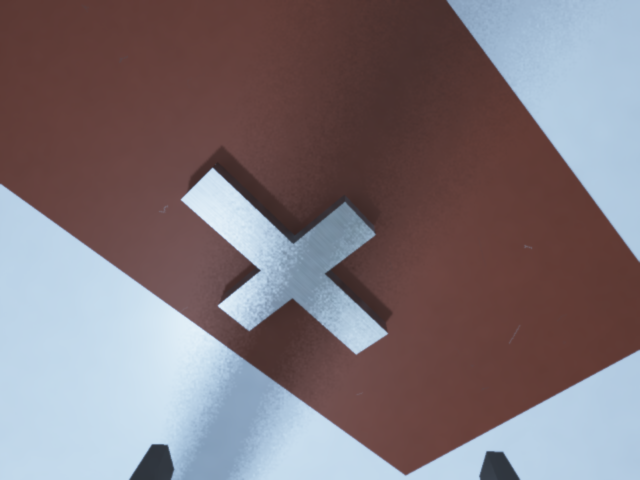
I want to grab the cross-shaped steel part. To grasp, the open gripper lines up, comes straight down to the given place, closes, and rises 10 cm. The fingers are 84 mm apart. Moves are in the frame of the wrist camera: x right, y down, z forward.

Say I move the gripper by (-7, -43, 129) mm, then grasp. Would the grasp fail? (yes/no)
yes

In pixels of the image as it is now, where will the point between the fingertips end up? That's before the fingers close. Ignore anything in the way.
(310, 268)

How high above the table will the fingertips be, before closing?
19 mm

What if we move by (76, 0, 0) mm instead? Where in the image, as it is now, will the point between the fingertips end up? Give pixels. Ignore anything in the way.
(607, 459)

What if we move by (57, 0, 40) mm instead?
(479, 402)

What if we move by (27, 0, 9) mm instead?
(417, 443)

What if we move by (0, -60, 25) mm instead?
(324, 237)
